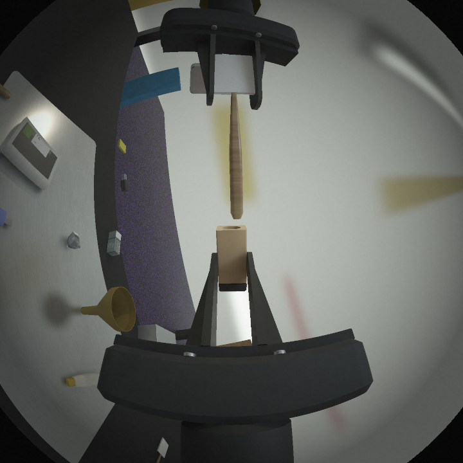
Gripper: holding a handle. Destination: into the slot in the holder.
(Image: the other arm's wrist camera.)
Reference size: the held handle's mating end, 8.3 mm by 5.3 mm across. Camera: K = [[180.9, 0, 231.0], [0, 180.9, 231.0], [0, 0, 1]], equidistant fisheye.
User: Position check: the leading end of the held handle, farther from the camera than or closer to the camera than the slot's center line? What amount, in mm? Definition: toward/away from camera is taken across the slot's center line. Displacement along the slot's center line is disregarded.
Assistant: Hard to tell from this view: probably between 2.0 mm closer and 12.0 mm farther. A closer look or another angle would help.
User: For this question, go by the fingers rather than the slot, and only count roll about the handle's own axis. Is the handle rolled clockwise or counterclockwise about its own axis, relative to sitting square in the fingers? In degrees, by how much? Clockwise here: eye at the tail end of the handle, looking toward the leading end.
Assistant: Can't tell exactly from this view: somewhere between 25° clockwise and 12° counterclockwise. I'd look again from closer, or from another side.
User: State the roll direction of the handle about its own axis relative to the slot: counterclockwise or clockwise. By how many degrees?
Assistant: Unclear from this view: somewhere between 21° clockwise and 16° counterclockwise. I'd look again from closer, or from another side.
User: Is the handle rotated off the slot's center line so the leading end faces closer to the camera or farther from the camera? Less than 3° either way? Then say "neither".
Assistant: neither
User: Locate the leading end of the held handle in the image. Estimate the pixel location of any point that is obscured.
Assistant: (237, 218)
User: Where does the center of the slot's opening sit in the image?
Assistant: (231, 227)
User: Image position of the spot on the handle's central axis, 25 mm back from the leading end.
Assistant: (236, 180)
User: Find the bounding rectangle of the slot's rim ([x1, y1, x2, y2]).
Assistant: [222, 226, 240, 229]
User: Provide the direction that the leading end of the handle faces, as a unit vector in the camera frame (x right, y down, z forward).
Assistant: [0.02, 0.98, 0.21]
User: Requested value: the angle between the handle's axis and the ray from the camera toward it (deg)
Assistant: 82
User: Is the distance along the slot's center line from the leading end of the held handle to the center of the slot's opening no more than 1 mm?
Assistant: no
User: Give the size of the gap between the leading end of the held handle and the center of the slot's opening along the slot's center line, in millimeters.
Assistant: 5.2
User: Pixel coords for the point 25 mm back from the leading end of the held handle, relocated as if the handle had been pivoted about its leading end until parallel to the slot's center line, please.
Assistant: (236, 180)
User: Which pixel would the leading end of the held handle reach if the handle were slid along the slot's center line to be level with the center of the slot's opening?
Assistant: (237, 226)
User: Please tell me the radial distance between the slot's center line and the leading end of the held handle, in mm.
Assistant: 4.7
